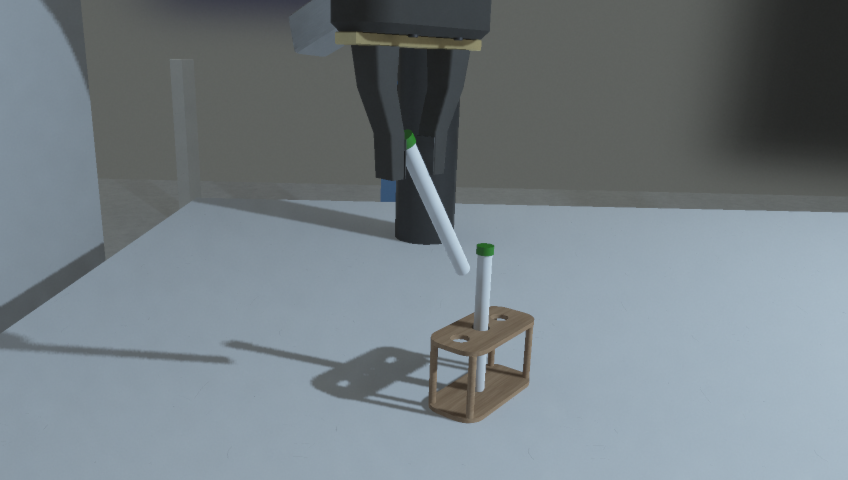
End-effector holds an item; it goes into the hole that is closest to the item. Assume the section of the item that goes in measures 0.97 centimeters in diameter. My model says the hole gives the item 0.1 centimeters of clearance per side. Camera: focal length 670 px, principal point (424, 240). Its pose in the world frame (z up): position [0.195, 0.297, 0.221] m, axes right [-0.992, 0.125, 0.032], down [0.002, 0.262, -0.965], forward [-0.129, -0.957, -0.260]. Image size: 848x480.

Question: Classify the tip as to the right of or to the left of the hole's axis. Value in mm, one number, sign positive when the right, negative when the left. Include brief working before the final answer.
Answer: Tip at (463, 270), hole at (460, 338)
Gap along the axis ≈ 45.3 mm
Pushed straight in, it lands at (459, 337)
Its miss has a component of 0.5 px to the left
Scale that way ≈ 1.56 px/mm
Offset = 0.5 / 1.56 = 0.3 mm
Final answer: -0.3
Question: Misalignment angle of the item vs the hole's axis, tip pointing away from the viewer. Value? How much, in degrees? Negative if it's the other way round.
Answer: 26
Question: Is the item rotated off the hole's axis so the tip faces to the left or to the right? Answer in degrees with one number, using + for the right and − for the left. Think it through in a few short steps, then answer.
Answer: Tip at (463, 270)
50 mm back along its center line: (435, 210)
If it were straight, that would be at (467, 191)
The difference has a component of 29.6 px to the left
At about 1.69 px/mm, that's 29.6 / 1.69 = 17.5 mm
Its upper end leans asin(17.5 / 50) = 20° that way, so its tip points to the right
Final answer: 20
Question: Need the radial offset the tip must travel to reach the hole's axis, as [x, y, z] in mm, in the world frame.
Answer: [-0.2, 0.7, 0.0]
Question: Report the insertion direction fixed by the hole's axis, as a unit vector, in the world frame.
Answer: [0.00, 0.00, -1.00]
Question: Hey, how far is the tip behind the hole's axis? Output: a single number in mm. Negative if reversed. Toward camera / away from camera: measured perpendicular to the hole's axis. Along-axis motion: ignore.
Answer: 0.6
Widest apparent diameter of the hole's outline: 18 px
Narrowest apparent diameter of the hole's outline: 7 px
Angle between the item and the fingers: 32°
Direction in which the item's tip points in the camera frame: [0.35, 0.73, 0.59]
